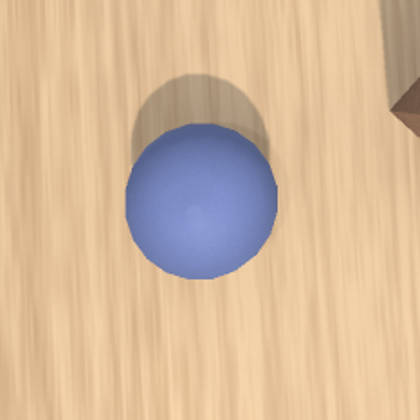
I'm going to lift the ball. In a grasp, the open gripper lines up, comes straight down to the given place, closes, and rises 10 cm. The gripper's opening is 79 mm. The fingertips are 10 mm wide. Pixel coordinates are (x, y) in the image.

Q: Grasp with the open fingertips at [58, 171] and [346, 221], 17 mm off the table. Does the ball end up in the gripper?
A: Yes.
